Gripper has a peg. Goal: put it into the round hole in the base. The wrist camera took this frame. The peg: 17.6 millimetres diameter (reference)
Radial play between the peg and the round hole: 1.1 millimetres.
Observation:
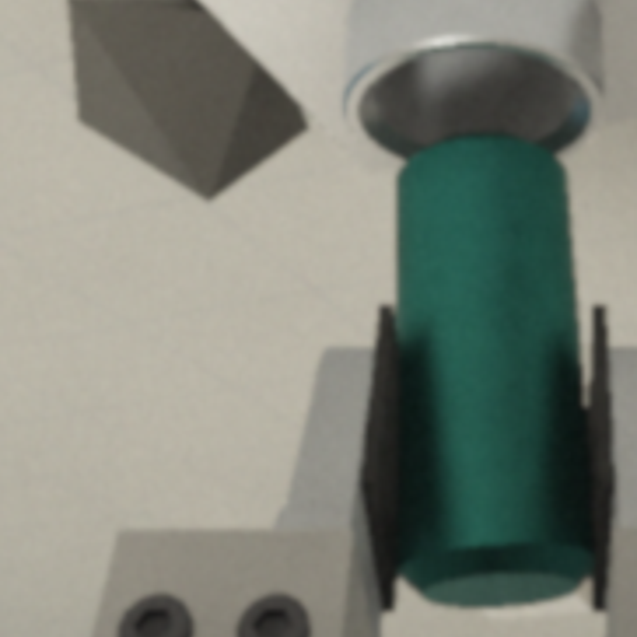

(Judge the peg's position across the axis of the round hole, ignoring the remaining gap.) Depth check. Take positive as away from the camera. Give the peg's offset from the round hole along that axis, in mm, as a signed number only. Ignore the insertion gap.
+6.6
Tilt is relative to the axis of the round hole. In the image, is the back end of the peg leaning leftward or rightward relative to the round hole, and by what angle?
Rightward, 2°
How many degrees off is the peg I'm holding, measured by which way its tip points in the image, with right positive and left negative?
-2°
